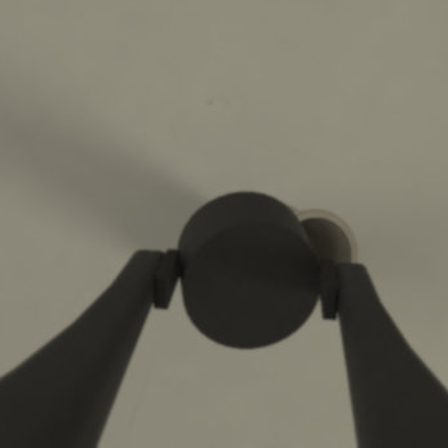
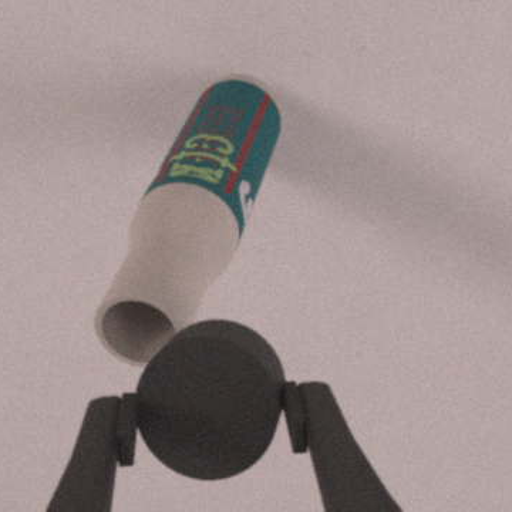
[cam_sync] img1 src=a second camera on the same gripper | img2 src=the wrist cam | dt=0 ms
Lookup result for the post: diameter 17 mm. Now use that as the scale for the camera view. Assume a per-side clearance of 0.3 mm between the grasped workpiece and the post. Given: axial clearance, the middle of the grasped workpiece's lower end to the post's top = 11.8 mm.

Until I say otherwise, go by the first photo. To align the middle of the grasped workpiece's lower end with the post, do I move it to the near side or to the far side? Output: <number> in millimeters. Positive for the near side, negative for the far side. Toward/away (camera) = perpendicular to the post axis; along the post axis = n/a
-17.3
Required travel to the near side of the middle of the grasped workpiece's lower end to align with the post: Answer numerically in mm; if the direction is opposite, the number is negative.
-17.3
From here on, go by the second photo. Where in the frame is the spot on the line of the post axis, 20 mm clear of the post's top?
(102, 409)
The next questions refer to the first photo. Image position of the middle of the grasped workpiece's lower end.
(241, 251)
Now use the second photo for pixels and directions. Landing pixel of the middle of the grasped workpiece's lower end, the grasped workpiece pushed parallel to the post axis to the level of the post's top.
(233, 340)
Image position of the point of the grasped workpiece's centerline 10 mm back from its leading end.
(208, 403)
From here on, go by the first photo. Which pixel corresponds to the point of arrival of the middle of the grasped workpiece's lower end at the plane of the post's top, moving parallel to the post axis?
(226, 250)
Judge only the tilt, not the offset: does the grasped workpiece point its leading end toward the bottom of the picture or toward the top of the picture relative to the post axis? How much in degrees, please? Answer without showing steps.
up, 26°
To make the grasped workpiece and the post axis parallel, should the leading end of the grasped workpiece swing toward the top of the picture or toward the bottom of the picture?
down
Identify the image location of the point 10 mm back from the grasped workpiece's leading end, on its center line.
(250, 278)
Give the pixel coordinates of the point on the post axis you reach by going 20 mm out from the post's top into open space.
(354, 256)
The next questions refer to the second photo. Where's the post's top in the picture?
(138, 332)
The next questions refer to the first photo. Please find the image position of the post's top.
(316, 254)
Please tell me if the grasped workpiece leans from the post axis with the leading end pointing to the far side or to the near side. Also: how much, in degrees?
far side, 4°
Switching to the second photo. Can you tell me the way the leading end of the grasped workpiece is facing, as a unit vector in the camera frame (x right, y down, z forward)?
[0.14, -0.05, 0.99]
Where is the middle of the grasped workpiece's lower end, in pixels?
(219, 385)
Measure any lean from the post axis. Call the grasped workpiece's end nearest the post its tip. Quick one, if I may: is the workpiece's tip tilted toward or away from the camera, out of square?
Away
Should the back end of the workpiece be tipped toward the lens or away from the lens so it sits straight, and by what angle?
Away from the lens, 25°
